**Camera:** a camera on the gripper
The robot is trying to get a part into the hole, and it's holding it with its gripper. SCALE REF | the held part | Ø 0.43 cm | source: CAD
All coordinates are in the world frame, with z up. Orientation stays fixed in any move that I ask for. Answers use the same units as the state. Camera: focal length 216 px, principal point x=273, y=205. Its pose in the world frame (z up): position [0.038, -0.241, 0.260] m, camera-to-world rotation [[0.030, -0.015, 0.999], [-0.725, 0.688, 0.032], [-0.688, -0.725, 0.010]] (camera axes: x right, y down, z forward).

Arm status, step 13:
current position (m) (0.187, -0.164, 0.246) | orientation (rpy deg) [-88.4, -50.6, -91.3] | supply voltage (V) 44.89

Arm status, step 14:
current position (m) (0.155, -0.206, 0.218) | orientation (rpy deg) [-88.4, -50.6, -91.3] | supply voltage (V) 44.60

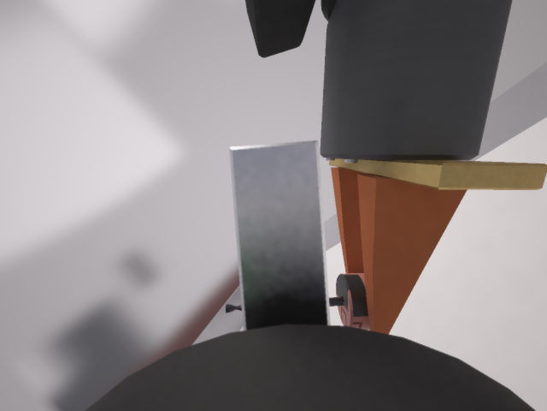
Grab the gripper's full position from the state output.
(0.155, -0.206, 0.218)
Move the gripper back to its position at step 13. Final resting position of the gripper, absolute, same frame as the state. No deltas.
(0.187, -0.164, 0.246)
